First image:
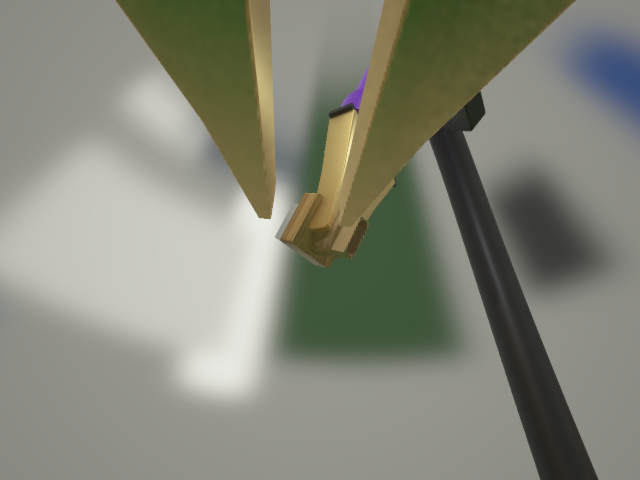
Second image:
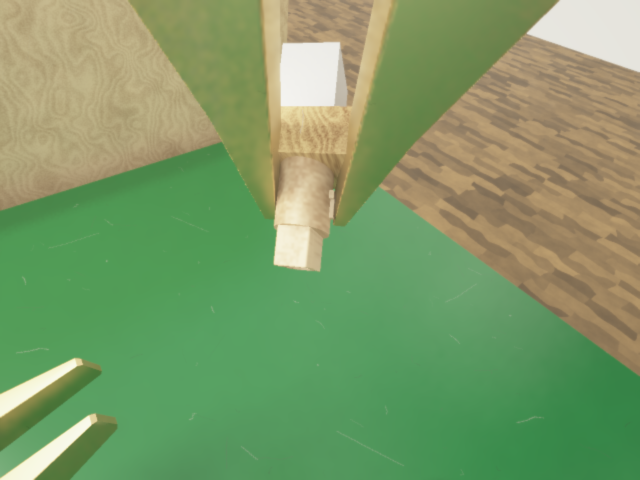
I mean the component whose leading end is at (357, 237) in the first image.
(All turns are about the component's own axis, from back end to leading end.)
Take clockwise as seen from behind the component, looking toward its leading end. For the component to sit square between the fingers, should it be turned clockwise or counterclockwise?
counterclockwise
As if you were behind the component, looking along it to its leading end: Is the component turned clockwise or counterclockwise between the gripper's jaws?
clockwise
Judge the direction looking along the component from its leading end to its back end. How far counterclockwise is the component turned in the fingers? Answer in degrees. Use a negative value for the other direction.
12
